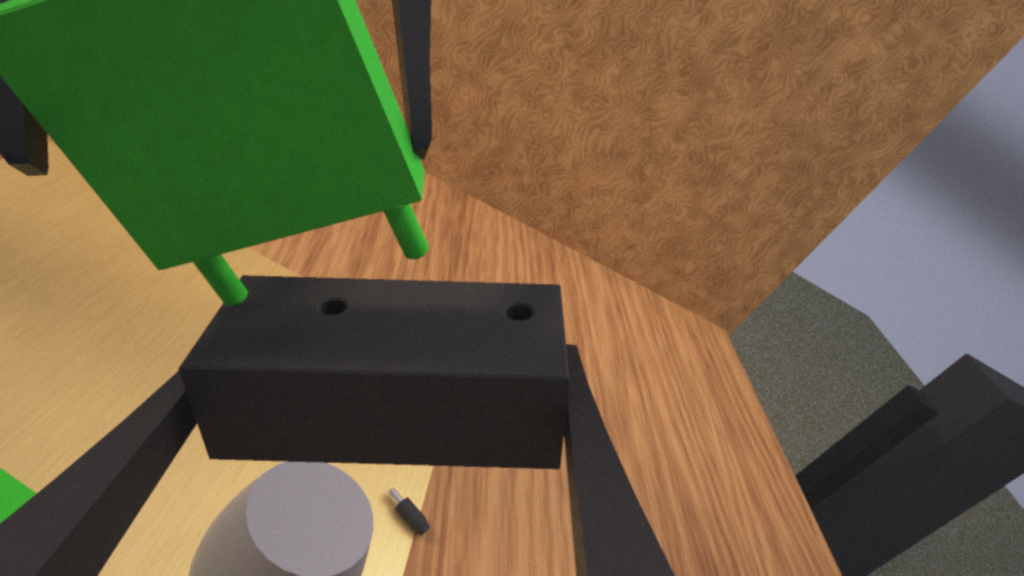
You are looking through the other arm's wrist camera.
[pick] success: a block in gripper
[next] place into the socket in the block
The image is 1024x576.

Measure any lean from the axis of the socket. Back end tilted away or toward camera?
toward
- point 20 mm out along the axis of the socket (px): (419, 206)
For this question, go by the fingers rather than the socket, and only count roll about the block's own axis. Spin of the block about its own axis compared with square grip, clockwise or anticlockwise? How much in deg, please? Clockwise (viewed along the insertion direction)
clockwise, 12°
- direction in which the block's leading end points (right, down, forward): [0.26, 0.73, 0.63]
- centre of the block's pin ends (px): (326, 277)
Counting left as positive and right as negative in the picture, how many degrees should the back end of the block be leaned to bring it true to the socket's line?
-18°
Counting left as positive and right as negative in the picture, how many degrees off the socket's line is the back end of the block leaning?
18°
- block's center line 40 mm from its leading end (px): (190, 49)
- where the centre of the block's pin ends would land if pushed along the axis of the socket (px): (331, 308)
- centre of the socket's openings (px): (425, 308)
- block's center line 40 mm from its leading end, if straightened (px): (286, 27)
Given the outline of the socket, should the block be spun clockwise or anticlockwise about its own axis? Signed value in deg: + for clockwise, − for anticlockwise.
4
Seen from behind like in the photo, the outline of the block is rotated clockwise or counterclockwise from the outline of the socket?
counterclockwise
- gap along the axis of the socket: 7 mm
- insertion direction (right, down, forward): [-0.03, 0.83, 0.55]
